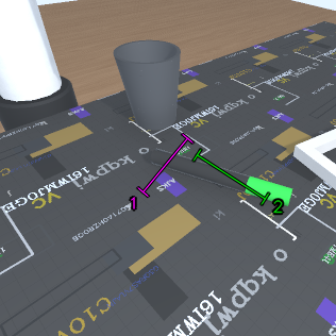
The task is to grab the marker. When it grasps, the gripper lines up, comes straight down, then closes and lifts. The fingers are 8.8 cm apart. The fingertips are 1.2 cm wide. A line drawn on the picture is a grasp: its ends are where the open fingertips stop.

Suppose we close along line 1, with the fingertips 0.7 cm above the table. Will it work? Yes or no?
Yes
